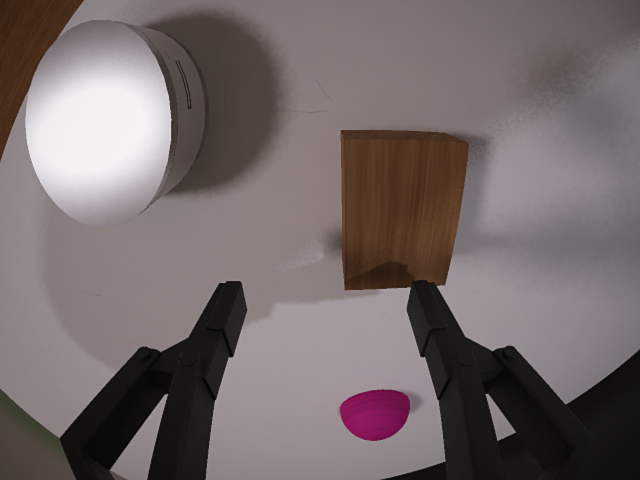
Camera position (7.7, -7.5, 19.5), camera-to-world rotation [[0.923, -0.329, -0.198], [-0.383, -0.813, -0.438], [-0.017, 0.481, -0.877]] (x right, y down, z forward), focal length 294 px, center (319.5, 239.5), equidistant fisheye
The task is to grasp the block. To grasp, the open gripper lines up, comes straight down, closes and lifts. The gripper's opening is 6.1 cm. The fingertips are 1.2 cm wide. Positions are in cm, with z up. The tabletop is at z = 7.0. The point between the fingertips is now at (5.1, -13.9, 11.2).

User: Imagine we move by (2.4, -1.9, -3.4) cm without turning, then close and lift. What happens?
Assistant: It's held firmly, and lifts cleanly.
